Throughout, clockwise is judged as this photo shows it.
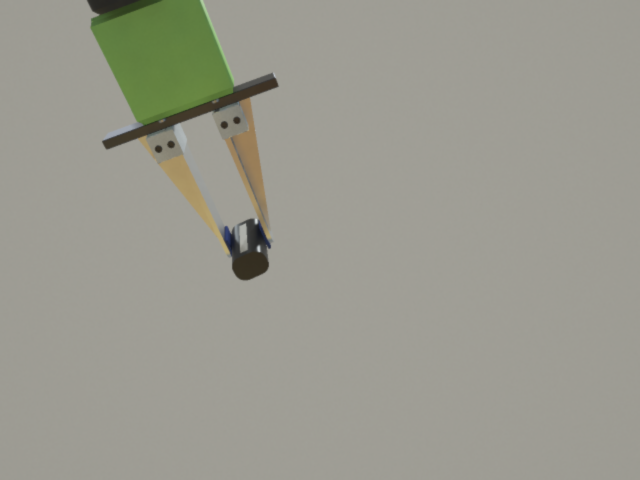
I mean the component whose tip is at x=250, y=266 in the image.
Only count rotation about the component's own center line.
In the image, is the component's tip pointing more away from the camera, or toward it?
toward

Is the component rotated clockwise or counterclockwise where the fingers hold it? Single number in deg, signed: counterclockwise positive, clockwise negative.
5.0

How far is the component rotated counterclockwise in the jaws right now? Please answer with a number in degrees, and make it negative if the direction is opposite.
5.0
